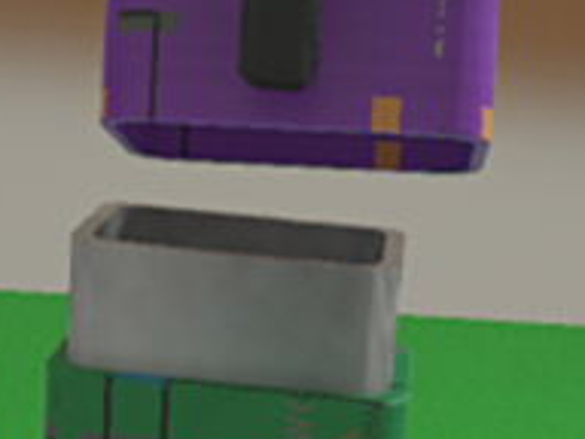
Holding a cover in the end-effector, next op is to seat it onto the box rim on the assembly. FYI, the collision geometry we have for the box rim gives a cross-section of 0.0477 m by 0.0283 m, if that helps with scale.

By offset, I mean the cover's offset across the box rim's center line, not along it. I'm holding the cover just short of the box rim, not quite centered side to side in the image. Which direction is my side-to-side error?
Rightward.
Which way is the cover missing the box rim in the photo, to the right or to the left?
It's missing it to the right.
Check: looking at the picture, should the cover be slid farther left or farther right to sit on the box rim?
Farther left
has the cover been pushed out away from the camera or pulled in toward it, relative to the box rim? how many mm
pulled in toward the camera, 8.2 mm
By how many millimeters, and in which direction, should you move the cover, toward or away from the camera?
8.2 mm away from the camera
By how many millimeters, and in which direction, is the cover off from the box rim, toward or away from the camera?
8.2 mm toward the camera
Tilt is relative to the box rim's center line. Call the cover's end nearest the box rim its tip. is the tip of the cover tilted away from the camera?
no
